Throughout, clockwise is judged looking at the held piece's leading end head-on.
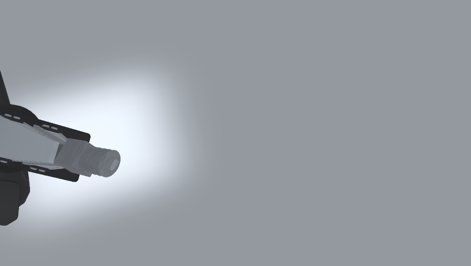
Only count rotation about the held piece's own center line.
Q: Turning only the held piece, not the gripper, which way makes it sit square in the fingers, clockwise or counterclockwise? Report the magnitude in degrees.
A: 16.7° counterclockwise
